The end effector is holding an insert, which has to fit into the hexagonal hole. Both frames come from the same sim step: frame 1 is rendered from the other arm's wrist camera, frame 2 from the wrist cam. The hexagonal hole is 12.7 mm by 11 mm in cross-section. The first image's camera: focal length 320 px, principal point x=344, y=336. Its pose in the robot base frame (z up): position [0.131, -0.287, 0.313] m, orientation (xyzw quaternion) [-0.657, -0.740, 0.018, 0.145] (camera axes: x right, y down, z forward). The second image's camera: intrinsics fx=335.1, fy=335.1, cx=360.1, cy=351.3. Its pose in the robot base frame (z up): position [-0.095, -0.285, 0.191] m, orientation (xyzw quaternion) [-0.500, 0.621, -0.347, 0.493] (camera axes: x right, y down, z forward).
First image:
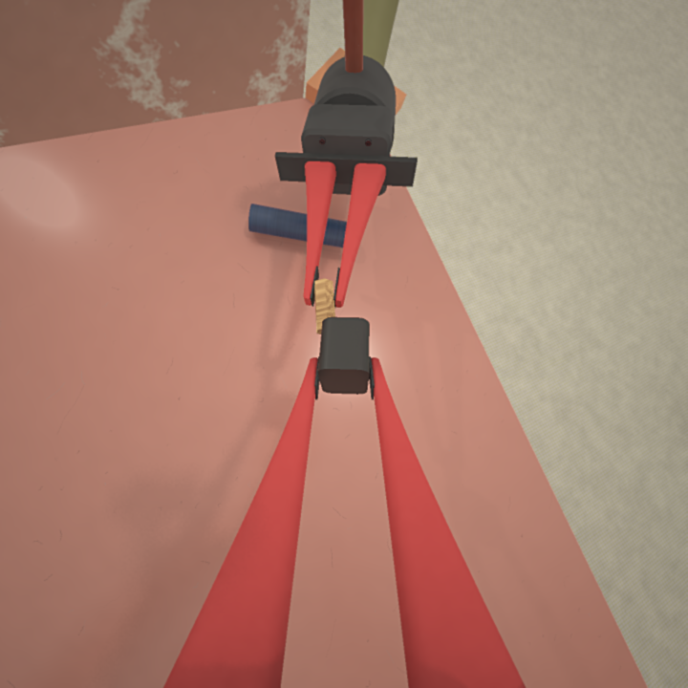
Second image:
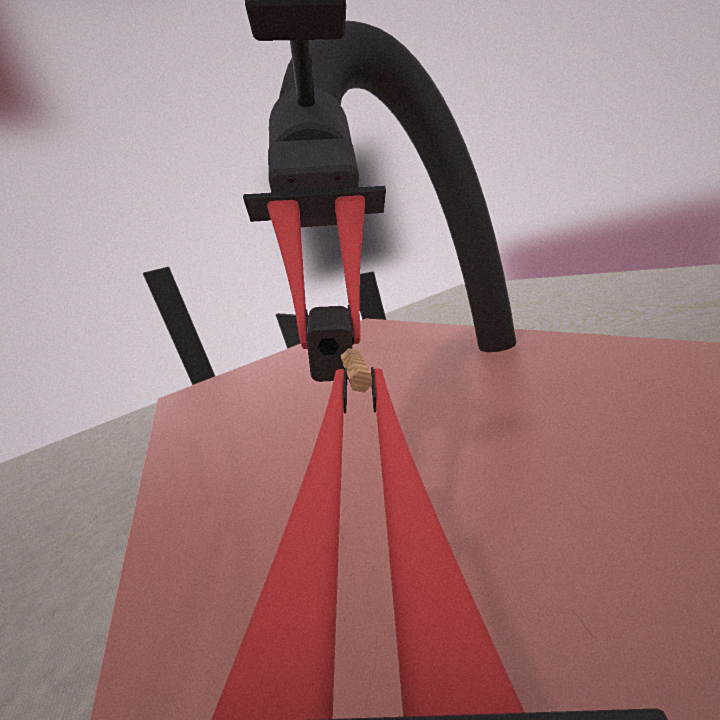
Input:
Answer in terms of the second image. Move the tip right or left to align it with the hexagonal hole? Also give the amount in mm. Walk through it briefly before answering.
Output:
Tip at x=351, y=357, hexagonal hole at x=328, y=346
Gap along the axis ≈ 1.3 mm
Pushed straight in, it lands at x=350, y=356
Its miss has a component of 21.9 px right
Scale that way ≈ 1.78 px/mm
Offset = 21.9 / 1.78 = 12.3 mm
=> Left, 12.3 mm
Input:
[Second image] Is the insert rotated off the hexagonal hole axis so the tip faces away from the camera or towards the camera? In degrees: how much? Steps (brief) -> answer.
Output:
If it were straight, the insert would be seen about 32° from end-on
It's seen about 24° from end-on
Its rear end leans 32 - 24 = 8° towards the camera, so its tip points away from the camera
=> Away, 8°
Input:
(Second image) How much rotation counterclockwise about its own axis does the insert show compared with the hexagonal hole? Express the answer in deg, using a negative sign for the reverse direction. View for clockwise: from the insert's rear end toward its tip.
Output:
-19
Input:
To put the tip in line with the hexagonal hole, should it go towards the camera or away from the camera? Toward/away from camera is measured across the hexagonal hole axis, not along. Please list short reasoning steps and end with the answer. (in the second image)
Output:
The second image: tip at x=351, y=357, hexagonal hole at x=328, y=346
The first image: tip at x=326, y=331, hexagonal hole at x=347, y=327
Let g be the gap along the axis, d the offset away from the second image's camera, and s the offset to the right in the second image
s ≈ 12.3 mm
In the second image it looks 6.3 mm out along the axis: 0.5 g + 0.86 d - 0.06 s = 6.3
In the first image it looks -2.8 mm out along the axis: 0.86 g - 0.5 d - 0.02 s = -2.8
Solving: g = 1.3 mm, d = 7.4 mm
=> Towards
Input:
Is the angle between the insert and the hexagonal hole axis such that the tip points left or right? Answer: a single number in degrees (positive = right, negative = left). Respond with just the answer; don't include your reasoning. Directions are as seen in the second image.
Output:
-6
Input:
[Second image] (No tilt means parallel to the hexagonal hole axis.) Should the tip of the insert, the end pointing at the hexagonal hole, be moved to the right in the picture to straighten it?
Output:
Yes
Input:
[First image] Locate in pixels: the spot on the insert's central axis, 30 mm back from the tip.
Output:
x=323, y=285
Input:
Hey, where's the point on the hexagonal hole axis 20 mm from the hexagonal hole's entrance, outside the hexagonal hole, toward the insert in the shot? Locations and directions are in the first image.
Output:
x=348, y=297
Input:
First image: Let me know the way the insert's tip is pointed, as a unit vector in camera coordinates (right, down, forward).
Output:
[0.08, 0.94, -0.34]
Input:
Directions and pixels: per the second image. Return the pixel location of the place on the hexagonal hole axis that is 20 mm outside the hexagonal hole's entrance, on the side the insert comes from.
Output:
x=328, y=366
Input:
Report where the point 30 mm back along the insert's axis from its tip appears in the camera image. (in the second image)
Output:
x=361, y=381
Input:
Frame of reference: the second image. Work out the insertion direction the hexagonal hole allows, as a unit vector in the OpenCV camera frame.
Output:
[-0.08, -0.51, 0.86]
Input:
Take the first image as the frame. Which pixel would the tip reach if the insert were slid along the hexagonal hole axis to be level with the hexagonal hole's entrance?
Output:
x=326, y=333
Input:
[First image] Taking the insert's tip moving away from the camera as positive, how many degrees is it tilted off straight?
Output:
9°
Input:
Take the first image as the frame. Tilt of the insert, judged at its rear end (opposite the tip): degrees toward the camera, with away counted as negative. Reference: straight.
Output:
9°
